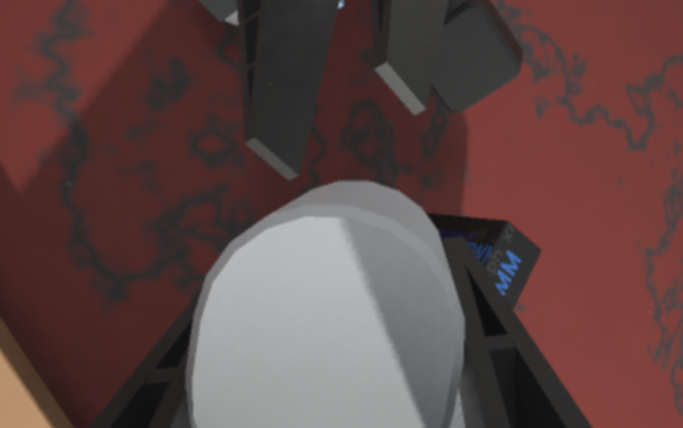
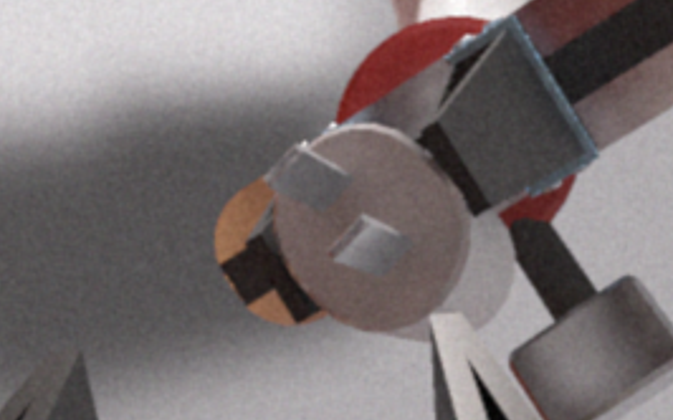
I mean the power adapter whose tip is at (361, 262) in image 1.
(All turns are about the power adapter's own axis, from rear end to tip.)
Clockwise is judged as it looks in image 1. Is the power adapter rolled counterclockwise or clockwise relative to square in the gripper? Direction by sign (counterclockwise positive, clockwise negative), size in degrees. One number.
-15
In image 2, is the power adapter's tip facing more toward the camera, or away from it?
toward
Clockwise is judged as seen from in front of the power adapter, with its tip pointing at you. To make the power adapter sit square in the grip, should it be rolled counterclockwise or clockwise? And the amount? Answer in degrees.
15° clockwise
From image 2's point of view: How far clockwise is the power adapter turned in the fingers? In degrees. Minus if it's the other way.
-15
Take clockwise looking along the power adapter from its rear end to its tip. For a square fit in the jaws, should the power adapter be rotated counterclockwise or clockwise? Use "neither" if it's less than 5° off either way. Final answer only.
counterclockwise
